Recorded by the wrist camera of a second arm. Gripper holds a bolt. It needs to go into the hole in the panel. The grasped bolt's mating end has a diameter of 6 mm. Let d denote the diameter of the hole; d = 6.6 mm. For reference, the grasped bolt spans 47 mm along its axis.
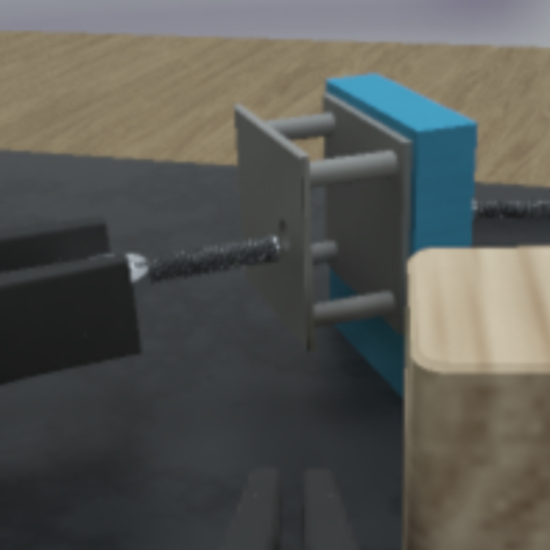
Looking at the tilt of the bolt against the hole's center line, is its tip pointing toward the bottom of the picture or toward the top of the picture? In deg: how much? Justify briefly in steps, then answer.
Tip at (276,248)
20 mm back along its center line: (185,265)
If it were straight, that would be at (186,262)
The difference has a component of 2.3 px toward the bottom of the picture
At about 4.86 px/mm, that's 2.3 / 4.86 = 0.5 mm
Its rear end leans asin(0.5 / 20) = 1° that way, so its tip points toward the top of the picture
=> 1° up
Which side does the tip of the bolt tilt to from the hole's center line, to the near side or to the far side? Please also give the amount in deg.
8° to the near side
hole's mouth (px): (284,234)
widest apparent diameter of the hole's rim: 32 px
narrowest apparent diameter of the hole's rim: 9 px
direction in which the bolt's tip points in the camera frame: [0.97, -0.21, 0.14]
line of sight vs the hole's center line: 73°
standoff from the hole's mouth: 1.1 mm
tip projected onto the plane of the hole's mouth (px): (281,247)
